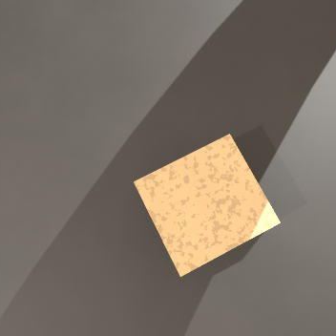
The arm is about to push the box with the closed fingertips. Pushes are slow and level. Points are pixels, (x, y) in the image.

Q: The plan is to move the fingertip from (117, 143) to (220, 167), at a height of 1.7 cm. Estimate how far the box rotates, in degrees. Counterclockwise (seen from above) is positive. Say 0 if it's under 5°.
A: -29
